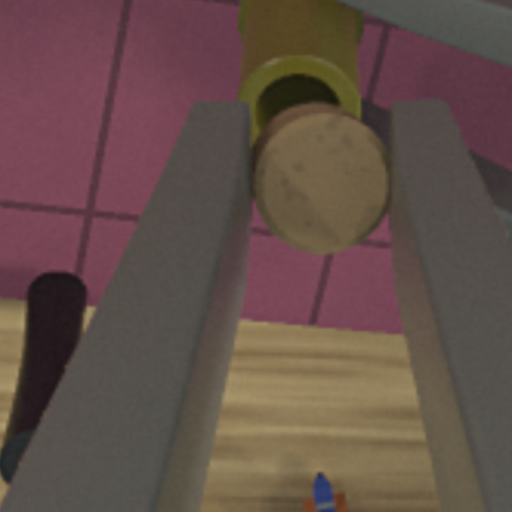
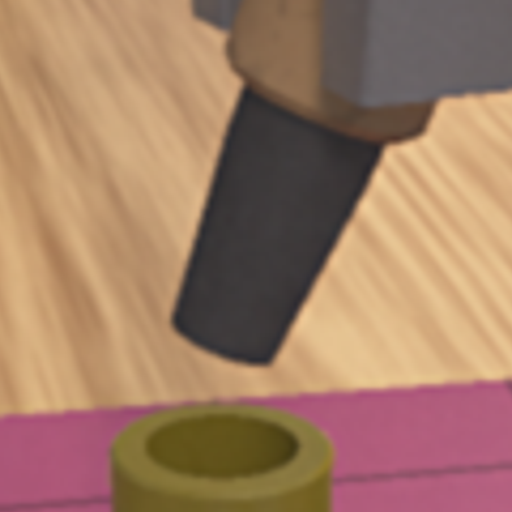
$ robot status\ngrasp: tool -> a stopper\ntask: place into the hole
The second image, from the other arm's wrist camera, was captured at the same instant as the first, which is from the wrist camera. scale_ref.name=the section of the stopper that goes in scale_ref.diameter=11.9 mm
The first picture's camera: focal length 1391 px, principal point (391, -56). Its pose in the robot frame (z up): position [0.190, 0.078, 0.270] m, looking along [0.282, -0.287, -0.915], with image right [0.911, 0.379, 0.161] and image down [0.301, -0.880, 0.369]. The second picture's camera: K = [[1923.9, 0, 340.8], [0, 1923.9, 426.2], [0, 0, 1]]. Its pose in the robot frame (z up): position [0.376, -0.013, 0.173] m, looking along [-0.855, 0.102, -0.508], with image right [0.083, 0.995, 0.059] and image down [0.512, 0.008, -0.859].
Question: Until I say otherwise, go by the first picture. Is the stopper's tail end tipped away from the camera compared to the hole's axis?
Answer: No

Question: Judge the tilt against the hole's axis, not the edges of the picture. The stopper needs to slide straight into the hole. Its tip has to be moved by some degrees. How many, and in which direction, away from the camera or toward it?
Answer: 20.2 degrees, toward the camera.

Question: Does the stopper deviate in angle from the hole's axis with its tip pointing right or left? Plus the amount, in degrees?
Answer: Left, 6.1°

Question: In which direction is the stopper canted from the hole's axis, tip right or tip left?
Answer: Left

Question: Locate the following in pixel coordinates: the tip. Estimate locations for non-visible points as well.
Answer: (297, 143)

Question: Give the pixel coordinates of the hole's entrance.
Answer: (298, 112)

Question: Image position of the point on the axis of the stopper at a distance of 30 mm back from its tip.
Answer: (323, 181)

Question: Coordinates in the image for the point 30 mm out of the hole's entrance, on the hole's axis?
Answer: (294, 223)

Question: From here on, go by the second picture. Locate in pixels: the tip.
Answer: (222, 339)

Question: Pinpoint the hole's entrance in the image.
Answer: (222, 445)

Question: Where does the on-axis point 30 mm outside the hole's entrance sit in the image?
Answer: (223, 82)

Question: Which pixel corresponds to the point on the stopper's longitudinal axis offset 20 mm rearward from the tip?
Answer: (317, 108)

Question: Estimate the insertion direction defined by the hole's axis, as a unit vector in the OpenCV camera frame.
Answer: [-0.03, 0.91, 0.41]

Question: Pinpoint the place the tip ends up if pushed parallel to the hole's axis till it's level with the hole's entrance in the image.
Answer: (222, 445)

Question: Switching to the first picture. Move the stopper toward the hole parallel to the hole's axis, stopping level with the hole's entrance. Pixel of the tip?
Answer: (298, 112)

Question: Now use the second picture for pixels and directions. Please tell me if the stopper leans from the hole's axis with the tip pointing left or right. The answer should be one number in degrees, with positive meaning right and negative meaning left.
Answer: -21.0

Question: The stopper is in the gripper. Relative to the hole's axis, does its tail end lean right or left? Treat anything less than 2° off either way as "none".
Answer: Right
